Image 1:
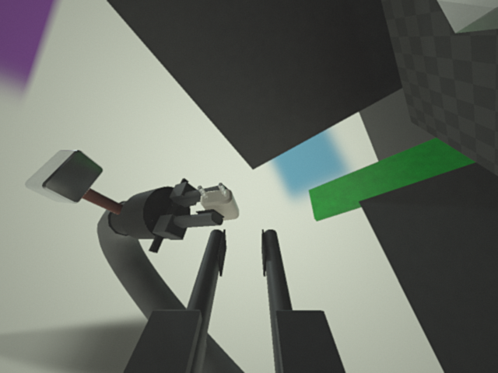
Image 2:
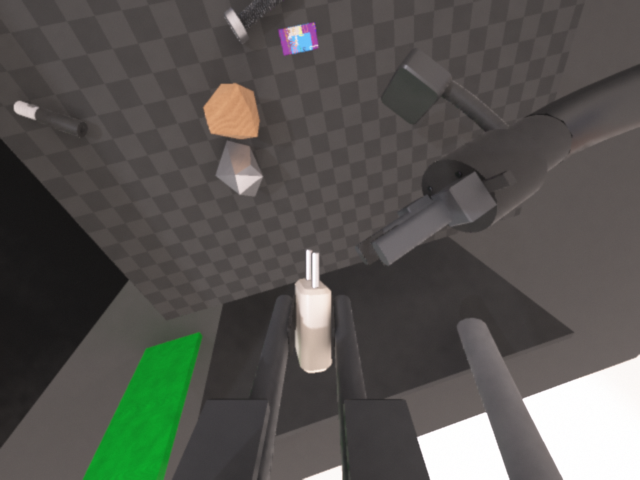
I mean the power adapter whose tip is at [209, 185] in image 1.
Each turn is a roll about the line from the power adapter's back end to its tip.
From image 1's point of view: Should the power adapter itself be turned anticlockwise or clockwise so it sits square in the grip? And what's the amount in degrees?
clockwise, 14°
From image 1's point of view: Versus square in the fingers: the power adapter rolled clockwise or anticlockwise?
anticlockwise
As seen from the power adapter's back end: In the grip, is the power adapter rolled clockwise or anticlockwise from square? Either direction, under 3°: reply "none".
clockwise
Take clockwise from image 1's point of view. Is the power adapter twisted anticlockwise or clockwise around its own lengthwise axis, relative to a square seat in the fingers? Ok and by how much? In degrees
anticlockwise, 14°
